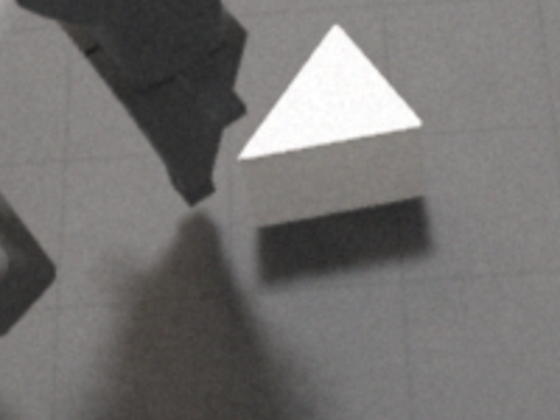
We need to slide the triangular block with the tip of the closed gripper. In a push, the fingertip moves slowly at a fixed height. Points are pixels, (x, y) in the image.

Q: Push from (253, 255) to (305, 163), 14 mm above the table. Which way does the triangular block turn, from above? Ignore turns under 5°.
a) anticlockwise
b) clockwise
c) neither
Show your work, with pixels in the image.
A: In the image, it goes mostly up.
The center of mass is at (337, 138). Projected to the push's height, it's at (339, 151).
The push's line passes left of the center of mass.
Pushing up, left of the center of mass, turns it clockwise.
Answer: b
